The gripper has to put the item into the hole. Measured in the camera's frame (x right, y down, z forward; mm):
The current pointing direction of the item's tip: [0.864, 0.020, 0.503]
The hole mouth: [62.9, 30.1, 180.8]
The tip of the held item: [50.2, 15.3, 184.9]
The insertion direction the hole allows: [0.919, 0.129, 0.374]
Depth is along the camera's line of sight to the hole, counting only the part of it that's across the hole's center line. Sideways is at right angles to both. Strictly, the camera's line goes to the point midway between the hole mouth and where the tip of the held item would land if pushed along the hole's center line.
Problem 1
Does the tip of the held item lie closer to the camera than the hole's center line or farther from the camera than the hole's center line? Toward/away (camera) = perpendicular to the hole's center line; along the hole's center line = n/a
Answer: farther
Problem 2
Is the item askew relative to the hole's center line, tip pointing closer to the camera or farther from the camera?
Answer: farther
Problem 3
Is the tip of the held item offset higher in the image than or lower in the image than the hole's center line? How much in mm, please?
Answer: higher, 13.8 mm
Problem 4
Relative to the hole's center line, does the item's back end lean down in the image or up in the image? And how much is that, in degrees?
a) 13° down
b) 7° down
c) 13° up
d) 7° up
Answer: b
